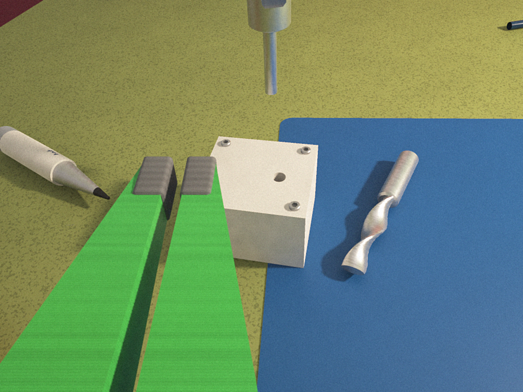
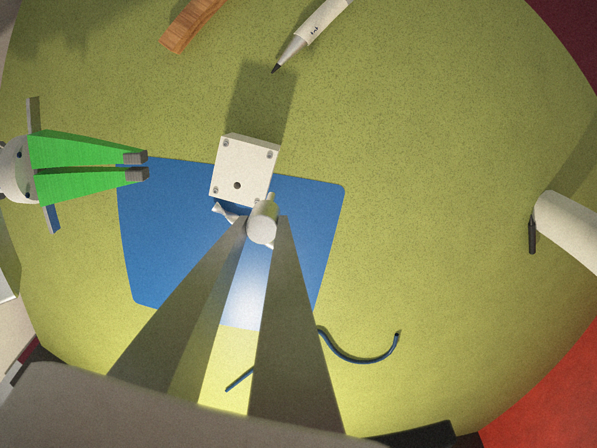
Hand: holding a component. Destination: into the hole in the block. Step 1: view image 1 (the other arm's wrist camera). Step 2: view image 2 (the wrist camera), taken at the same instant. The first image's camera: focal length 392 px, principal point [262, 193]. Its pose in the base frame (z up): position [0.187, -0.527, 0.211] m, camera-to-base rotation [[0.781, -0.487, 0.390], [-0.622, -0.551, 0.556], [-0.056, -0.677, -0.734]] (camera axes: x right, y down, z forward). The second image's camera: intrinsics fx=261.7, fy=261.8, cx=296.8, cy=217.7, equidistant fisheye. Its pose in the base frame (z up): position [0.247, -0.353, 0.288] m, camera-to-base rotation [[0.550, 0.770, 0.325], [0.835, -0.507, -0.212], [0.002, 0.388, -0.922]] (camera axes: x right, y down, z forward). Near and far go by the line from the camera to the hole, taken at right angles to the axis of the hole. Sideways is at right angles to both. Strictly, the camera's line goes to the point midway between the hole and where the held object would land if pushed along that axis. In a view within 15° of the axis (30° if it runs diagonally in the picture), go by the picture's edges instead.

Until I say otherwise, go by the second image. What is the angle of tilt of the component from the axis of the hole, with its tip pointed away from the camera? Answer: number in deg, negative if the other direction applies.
-1
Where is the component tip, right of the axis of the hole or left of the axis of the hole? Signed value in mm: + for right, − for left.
27
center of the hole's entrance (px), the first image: [279, 177]
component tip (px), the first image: [271, 91]
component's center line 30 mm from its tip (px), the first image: [269, 29]
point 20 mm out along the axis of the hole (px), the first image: [277, 144]
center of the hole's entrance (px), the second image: [237, 185]
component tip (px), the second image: [271, 195]
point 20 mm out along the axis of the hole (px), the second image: [231, 192]
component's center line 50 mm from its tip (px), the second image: [262, 225]
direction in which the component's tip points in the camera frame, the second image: [0.01, -0.40, 0.91]
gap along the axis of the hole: 26 mm
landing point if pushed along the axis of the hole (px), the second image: [274, 185]
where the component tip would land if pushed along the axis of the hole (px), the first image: [273, 135]
